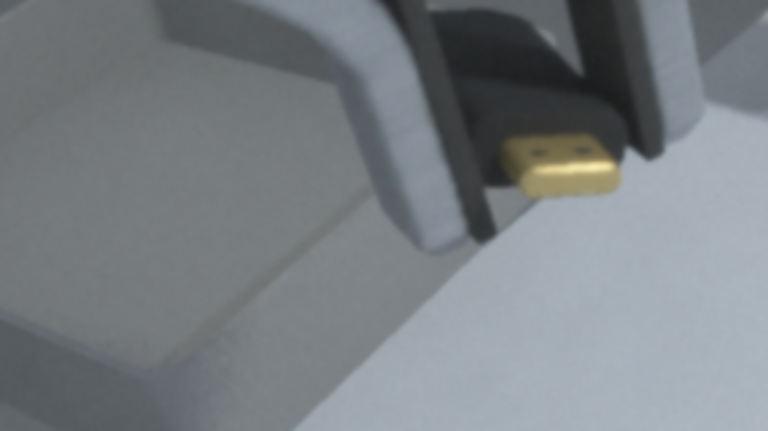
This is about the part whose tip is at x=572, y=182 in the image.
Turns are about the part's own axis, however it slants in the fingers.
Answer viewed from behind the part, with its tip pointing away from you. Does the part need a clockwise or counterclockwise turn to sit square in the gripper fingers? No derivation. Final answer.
Clockwise

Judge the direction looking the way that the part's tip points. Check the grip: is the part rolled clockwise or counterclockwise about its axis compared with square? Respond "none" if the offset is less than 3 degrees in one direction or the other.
Counterclockwise

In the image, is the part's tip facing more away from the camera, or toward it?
Toward

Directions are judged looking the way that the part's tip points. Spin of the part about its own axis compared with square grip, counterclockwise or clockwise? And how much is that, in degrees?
19.1 degrees counterclockwise

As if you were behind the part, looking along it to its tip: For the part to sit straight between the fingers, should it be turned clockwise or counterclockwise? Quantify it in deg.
19.1 degrees clockwise
